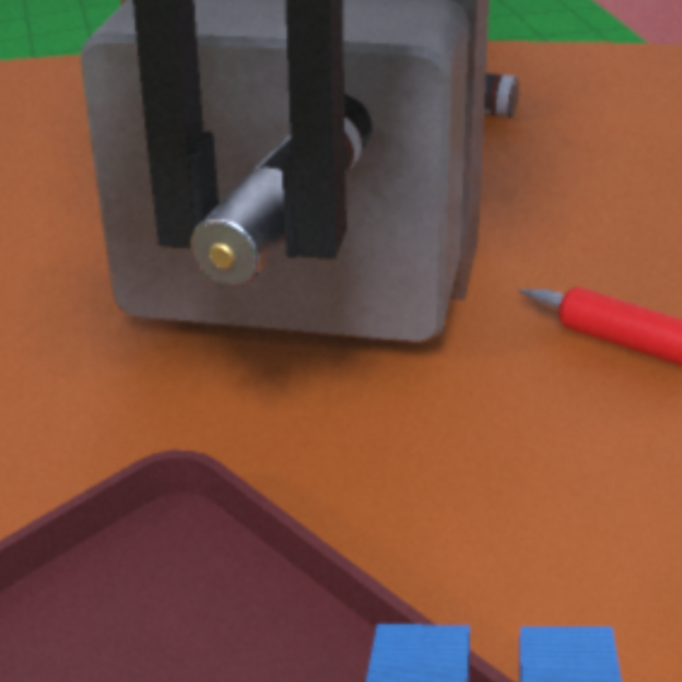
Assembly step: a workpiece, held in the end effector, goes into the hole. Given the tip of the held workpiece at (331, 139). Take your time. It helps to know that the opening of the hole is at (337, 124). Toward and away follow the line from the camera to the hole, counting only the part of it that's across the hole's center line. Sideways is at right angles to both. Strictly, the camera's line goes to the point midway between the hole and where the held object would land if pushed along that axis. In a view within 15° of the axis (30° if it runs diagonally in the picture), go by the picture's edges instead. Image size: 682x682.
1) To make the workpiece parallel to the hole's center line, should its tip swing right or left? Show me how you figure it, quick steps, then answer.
Tip at (331, 139)
50 mm back along its center line: (223, 254)
If it were straight, that would be at (275, 261)
The difference has a component of 50.0 px left
At about 5.43 px/mm, that's 50.0 / 5.43 = 9.2 mm
Its tail end leans asin(9.2 / 50) = 11° that way, so its tip points right
=> Left

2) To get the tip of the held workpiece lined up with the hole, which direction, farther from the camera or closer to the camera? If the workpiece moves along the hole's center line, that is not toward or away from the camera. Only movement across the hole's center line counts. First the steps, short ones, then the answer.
Tip at (331, 139), hole at (337, 124)
Gap along the axis ≈ 5.2 mm
Pushed straight in, it lands at (336, 129)
Its miss has a component of 4.0 px farther from the camera
Scale that way ≈ 4.03 px/mm
Offset = 4.0 / 4.03 = 1.0 mm
=> Closer
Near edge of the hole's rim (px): (350, 96)
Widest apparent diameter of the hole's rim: 71 px
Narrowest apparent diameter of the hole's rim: 62 px
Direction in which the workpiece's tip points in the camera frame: [0.30, -0.60, 0.74]
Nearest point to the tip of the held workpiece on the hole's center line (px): (332, 135)
